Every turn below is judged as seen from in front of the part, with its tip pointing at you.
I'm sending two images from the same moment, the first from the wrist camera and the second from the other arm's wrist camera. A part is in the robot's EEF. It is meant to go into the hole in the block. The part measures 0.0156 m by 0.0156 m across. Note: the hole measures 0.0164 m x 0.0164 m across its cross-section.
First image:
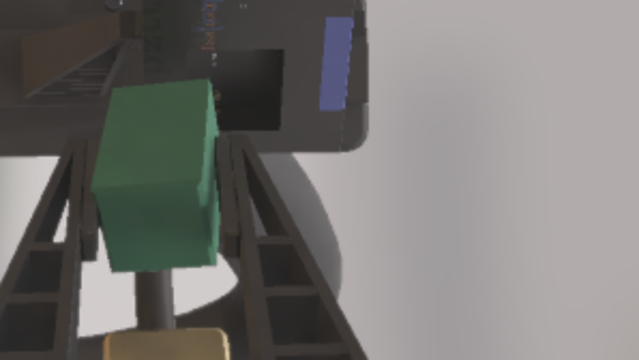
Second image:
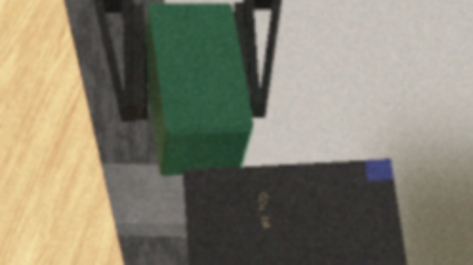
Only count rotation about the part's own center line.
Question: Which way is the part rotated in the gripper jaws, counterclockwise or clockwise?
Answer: clockwise
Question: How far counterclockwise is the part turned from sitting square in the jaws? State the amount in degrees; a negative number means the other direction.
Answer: -8
